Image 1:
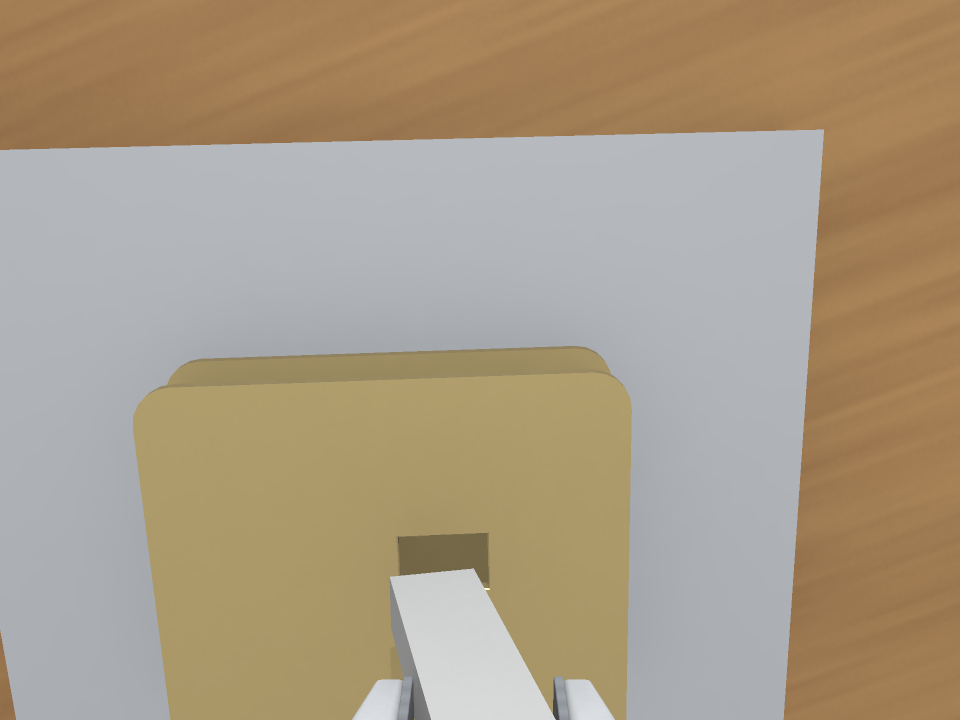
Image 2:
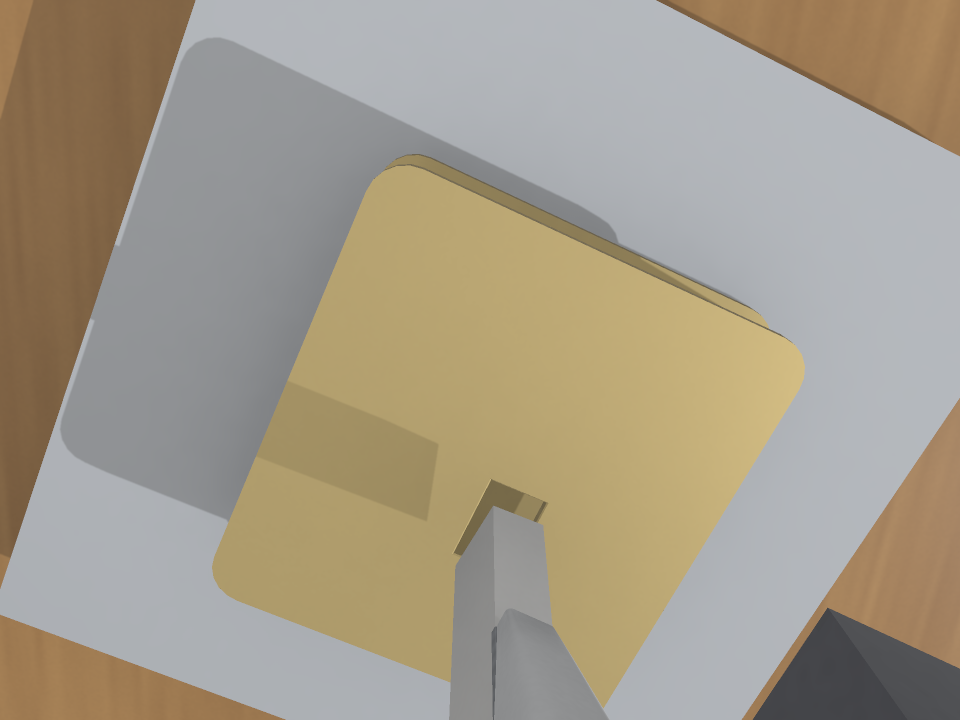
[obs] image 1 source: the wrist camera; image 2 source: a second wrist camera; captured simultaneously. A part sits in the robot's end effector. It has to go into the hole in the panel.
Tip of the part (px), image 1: [432, 598]
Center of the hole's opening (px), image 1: [443, 563]
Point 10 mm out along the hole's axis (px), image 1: [444, 600]
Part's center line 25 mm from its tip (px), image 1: [472, 699]
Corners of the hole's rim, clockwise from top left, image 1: [397, 537], [487, 533], [488, 588], [400, 592]
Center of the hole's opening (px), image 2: [499, 528]
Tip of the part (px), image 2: [498, 545]
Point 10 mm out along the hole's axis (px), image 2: [501, 568]
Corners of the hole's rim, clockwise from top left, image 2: [491, 480], [546, 503], [507, 575], [453, 553]
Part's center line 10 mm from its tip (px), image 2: [499, 602]
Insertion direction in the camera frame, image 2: [0.00, -0.32, 0.95]
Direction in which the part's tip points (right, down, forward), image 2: [0.00, -0.49, 0.87]
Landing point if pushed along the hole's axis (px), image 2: [497, 517]
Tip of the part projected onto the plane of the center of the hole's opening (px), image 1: [433, 570]
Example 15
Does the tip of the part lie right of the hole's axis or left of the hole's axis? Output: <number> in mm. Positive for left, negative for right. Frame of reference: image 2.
+0.2
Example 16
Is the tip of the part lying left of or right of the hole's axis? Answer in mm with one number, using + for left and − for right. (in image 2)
+0.2
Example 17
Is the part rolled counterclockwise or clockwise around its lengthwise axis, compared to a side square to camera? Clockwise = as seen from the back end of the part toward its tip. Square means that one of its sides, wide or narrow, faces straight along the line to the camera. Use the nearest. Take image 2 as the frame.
Clockwise
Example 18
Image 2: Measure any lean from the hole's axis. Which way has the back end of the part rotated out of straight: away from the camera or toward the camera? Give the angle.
Away from the camera, 11°
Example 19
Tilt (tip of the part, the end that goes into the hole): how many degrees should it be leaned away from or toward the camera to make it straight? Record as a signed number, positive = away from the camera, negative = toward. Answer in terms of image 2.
11°
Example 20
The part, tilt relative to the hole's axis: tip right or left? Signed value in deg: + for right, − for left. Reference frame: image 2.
0
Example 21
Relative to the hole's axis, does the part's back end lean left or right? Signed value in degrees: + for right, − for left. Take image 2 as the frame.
0
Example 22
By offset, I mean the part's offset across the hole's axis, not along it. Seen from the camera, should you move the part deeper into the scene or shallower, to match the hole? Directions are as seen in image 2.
Deeper
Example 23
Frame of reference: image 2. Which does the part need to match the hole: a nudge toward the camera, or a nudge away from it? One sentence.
It needs a nudge away from the camera.
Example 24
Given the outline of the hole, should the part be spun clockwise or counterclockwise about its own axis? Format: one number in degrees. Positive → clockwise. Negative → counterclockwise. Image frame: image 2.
-1
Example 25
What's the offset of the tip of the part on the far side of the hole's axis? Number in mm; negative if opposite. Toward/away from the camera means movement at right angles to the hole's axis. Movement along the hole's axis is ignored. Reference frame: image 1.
+1.1
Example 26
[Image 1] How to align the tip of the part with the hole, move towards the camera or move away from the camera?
Towards
